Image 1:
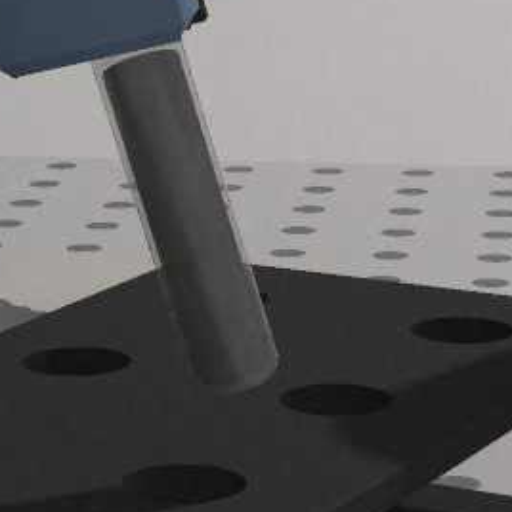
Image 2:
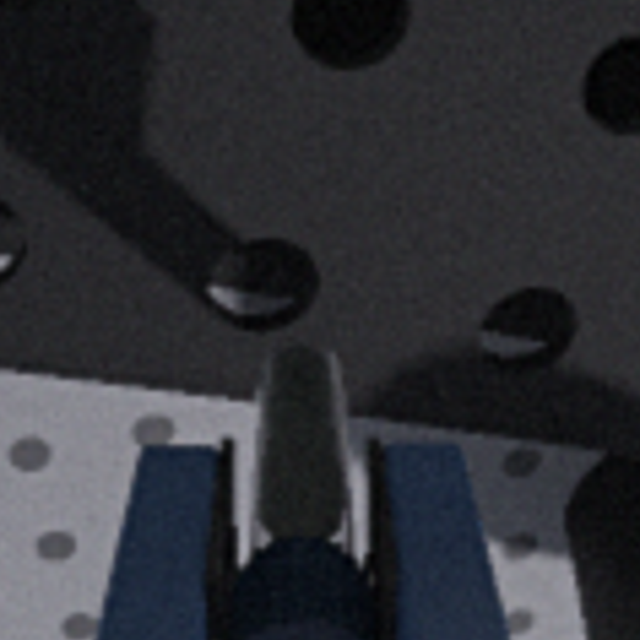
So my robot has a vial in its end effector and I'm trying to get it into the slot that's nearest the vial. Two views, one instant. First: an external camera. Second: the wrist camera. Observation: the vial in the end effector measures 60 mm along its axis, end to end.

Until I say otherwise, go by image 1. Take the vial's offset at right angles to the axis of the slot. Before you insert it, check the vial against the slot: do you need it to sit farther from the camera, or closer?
Closer

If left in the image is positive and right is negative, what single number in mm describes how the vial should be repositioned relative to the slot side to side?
+5.4 mm

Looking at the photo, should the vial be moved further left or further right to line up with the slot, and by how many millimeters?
Further left, 5.4 mm

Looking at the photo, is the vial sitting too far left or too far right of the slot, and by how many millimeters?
Too far right, 5.4 mm

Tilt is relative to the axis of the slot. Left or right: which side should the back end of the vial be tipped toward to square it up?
Right

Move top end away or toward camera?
away

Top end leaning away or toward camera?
toward

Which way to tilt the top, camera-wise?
Away from the camera.
